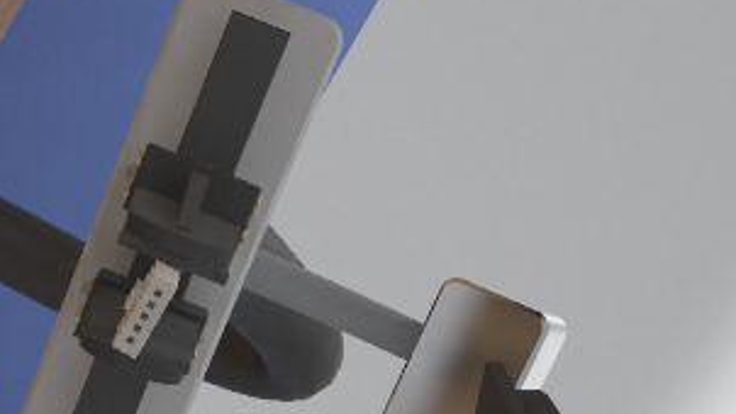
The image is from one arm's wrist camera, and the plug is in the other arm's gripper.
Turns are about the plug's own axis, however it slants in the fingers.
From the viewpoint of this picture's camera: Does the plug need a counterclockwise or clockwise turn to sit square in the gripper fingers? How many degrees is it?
counterclockwise, 9°
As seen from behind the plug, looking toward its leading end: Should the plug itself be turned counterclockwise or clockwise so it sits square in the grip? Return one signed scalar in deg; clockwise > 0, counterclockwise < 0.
9
